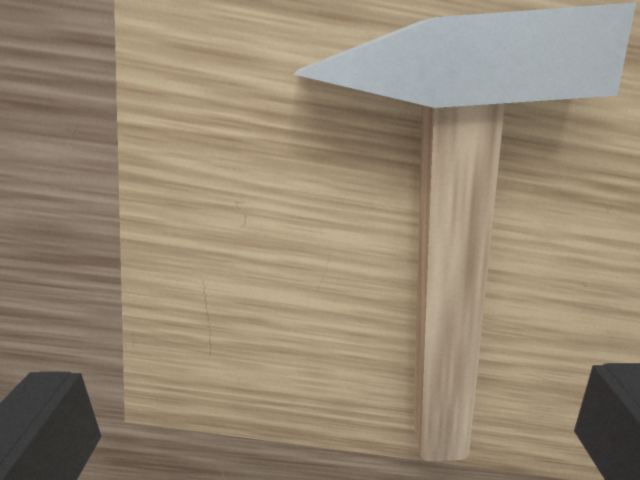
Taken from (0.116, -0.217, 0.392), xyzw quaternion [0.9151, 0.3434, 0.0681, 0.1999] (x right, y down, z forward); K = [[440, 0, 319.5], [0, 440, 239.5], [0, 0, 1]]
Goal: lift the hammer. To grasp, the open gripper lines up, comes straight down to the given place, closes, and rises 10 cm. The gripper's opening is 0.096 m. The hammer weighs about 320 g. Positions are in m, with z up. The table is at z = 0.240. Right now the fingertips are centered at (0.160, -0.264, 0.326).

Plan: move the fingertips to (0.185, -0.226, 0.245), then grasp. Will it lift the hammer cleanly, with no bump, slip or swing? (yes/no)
yes

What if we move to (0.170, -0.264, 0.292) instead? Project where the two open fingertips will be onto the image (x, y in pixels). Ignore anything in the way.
(185, 330) and (536, 324)
